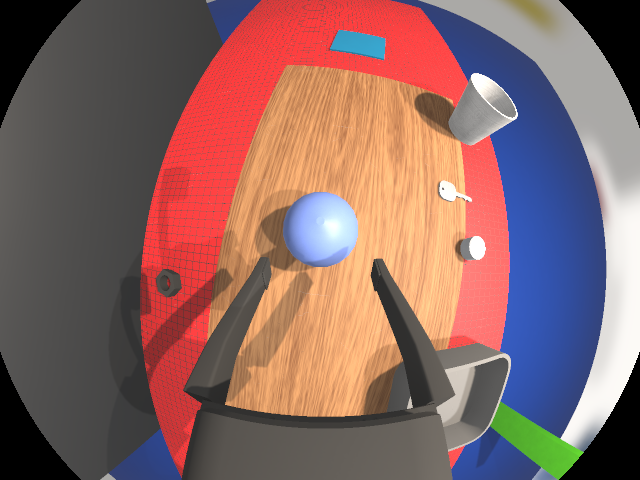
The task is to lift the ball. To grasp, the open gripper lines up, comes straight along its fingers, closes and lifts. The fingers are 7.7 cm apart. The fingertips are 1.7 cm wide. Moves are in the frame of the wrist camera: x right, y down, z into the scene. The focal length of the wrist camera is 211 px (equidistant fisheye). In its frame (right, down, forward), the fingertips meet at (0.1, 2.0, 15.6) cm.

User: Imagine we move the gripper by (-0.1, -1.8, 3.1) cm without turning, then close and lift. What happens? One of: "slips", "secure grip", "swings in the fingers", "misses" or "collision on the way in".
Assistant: slips

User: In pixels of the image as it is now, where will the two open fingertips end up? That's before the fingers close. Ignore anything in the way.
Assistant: (277, 241) and (362, 242)

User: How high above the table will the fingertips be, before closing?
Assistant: 5.2 cm

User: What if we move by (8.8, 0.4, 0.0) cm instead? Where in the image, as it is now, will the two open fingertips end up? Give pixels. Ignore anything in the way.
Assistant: (385, 270) and (463, 267)

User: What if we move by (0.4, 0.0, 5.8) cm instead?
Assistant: (287, 259) and (361, 260)
